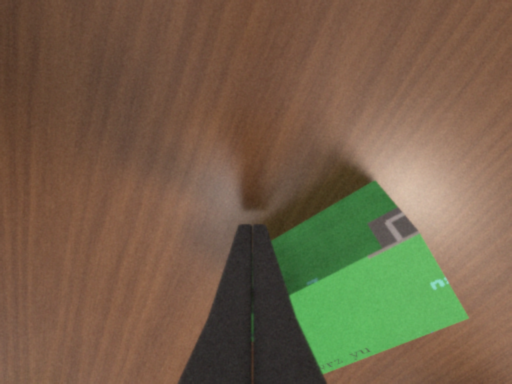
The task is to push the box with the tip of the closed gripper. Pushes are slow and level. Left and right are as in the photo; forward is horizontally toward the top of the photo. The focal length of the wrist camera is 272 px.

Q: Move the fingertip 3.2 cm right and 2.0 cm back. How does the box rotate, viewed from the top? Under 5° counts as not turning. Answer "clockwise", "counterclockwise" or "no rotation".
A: no rotation

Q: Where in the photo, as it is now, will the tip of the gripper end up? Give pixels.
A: (323, 265)
